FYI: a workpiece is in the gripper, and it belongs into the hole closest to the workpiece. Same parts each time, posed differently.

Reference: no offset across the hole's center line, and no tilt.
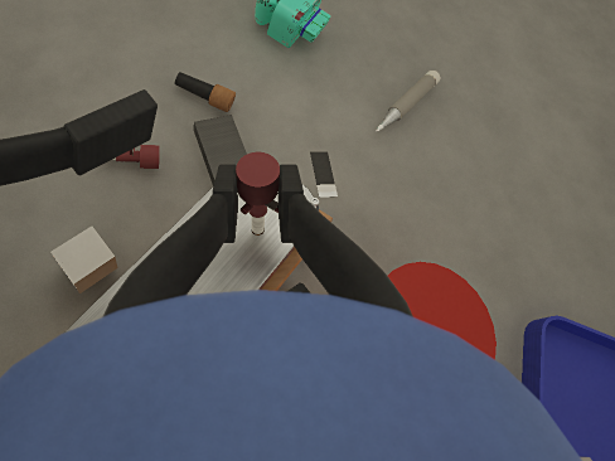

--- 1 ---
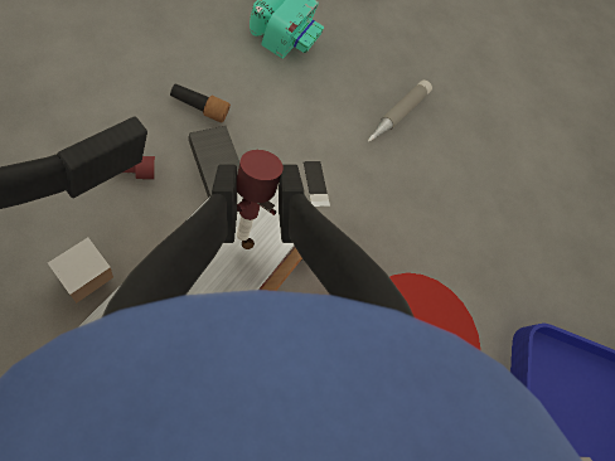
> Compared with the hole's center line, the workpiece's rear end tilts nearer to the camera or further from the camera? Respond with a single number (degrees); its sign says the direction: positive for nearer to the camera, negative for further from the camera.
-8
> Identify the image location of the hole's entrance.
[247, 243]
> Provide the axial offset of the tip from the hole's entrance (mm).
11.0 mm

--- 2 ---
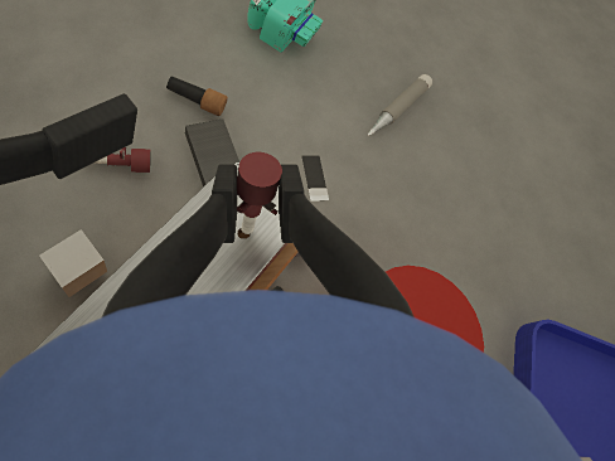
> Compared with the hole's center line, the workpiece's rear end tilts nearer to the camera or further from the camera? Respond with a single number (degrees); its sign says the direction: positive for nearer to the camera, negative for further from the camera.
+1
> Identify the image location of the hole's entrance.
[243, 233]
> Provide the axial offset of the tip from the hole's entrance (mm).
2.0 mm

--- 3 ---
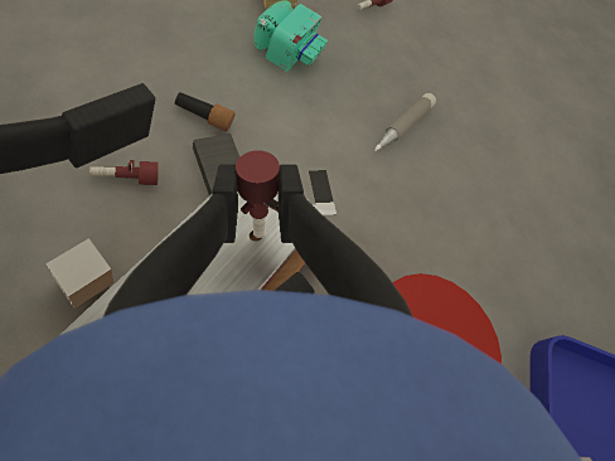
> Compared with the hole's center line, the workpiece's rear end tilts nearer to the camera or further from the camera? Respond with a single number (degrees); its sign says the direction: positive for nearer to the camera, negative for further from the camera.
0
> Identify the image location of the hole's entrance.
[255, 235]
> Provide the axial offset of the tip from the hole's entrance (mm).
0.7 mm

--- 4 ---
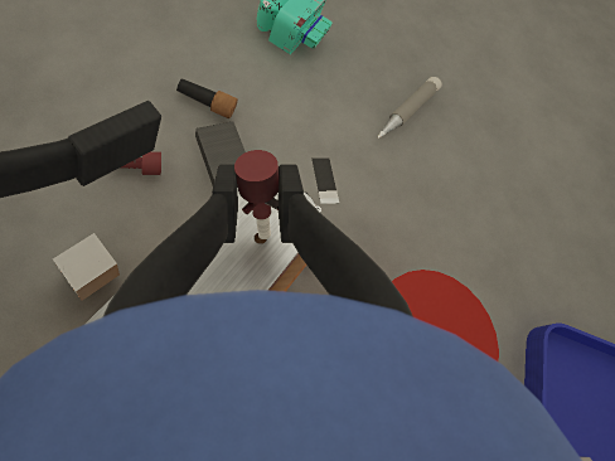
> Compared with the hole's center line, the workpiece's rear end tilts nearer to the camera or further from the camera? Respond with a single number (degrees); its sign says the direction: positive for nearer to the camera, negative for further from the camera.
-6
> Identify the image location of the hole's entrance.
[260, 237]
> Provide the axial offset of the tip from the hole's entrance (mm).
3.1 mm
